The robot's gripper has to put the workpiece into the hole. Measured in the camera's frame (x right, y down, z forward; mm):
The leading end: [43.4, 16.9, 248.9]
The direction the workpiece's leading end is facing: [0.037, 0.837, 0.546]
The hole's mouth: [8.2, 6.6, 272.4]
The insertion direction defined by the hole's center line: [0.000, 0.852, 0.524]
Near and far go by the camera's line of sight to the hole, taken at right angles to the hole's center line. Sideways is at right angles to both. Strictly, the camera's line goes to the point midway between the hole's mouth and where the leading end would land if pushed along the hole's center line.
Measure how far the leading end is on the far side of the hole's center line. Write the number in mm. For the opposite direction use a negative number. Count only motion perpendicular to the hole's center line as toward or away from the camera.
-21.1

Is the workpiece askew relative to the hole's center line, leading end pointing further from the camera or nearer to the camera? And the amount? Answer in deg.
2° further

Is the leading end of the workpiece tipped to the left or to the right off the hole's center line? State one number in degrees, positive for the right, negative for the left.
2

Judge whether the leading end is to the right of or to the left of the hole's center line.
right
